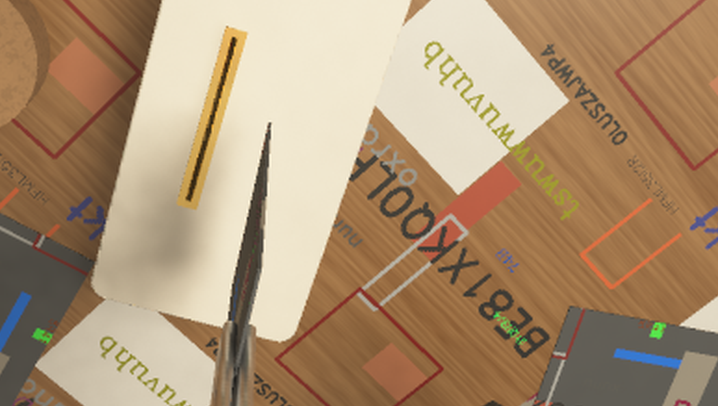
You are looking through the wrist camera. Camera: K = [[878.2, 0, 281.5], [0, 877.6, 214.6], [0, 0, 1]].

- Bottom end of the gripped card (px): (250, 207)
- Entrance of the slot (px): (210, 121)
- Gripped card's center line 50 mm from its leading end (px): (241, 294)
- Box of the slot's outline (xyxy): [186, 39, 236, 199]
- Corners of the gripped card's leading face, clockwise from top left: (267, 126), (270, 127), (235, 282), (232, 281)
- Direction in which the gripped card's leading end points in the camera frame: [0.01, -0.43, 0.91]
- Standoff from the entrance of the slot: 27.9 mm
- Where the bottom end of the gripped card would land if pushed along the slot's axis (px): (250, 177)
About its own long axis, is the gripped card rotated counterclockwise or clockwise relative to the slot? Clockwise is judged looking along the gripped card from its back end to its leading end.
Counterclockwise
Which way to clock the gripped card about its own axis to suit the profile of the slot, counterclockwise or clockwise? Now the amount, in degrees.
Clockwise, 4.7 degrees
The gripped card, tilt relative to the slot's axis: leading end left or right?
Right
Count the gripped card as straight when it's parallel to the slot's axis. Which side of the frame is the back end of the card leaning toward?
Left
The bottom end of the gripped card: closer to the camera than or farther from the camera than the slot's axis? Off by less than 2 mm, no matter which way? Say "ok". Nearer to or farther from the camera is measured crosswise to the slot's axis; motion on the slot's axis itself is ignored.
Farther
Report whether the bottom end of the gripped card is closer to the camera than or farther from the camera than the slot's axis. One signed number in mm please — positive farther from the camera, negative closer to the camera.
17.5
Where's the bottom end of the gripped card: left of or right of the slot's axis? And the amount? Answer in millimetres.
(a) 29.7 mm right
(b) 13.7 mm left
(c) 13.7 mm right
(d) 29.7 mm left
c
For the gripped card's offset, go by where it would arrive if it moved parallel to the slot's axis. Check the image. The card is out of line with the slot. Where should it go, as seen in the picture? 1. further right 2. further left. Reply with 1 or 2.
2
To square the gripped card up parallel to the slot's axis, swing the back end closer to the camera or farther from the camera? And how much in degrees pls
Closer, 4.4 degrees
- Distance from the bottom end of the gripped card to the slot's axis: 22.2 mm
